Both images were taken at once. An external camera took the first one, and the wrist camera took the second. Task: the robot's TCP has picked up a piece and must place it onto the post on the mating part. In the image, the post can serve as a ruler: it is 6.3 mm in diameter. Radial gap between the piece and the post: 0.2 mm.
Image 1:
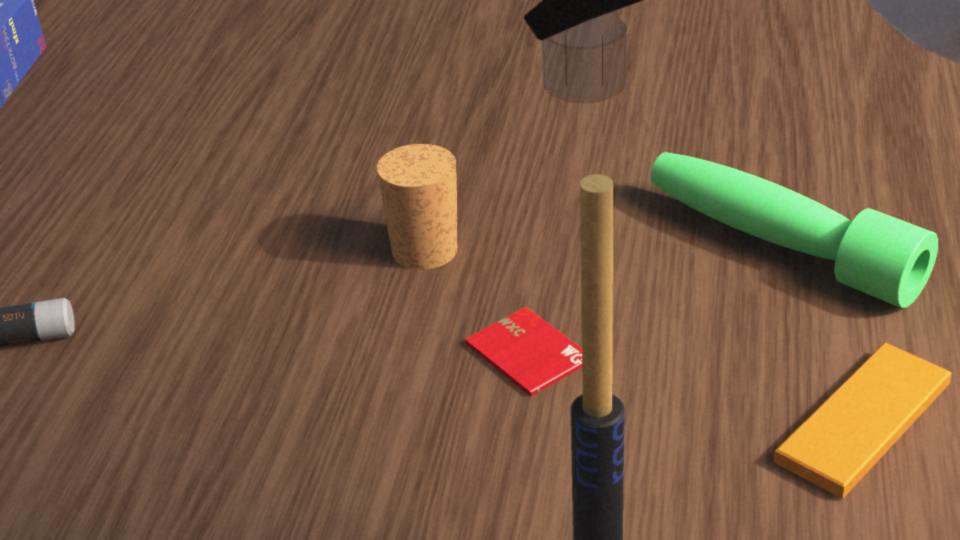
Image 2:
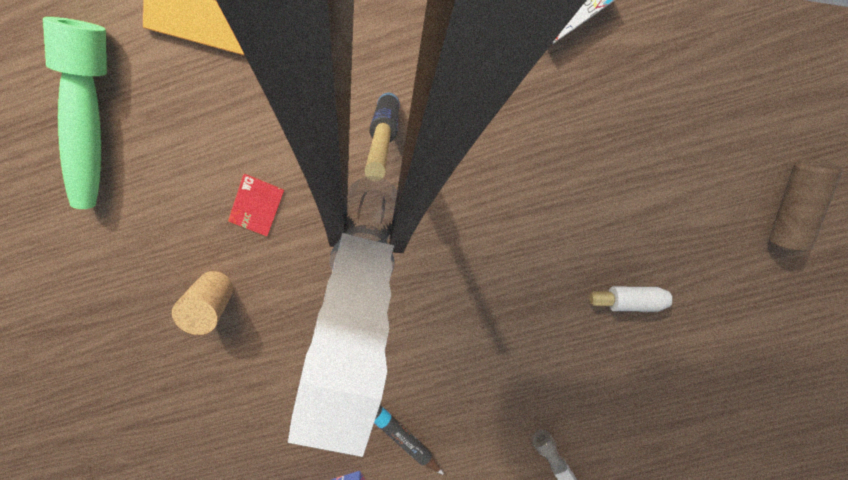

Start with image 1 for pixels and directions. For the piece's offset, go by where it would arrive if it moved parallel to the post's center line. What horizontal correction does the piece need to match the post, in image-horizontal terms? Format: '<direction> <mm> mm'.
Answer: right 2.1 mm
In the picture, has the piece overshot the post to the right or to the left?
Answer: It has overshot to the left.
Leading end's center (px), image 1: (584, 83)
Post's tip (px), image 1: (596, 183)
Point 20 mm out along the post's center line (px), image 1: (596, 91)
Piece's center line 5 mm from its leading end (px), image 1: (584, 58)
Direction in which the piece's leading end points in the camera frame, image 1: [0.06, 0.80, 0.60]
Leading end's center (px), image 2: (372, 202)
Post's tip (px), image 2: (375, 171)
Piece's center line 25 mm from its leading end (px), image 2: (365, 241)
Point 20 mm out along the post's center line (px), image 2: (370, 193)
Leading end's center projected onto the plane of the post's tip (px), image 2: (377, 177)
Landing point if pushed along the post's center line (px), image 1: (585, 182)
